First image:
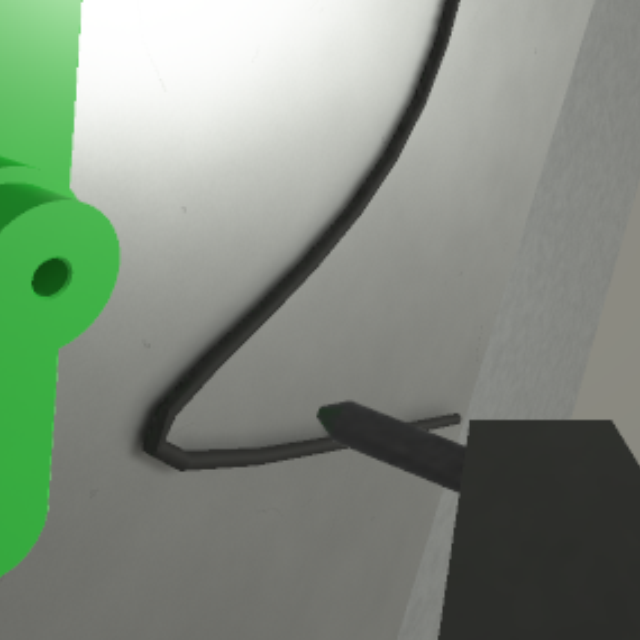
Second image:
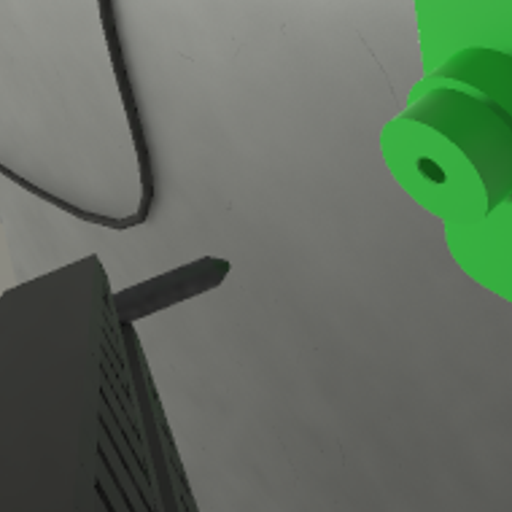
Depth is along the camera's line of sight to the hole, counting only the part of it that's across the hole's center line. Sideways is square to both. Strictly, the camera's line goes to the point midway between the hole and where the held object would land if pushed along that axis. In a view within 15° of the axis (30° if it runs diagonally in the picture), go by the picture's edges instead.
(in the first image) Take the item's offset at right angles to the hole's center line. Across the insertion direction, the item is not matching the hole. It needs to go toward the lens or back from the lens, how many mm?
Toward the lens, 7.6 mm.
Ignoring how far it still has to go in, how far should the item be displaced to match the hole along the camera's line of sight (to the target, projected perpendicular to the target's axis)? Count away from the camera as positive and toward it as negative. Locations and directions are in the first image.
-7.6 mm
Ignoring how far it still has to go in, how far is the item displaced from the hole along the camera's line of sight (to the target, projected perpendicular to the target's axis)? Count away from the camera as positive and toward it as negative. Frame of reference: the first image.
+7.6 mm
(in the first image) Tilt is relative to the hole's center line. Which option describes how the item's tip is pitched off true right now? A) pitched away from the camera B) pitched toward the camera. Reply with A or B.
B
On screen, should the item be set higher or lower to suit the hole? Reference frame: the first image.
higher
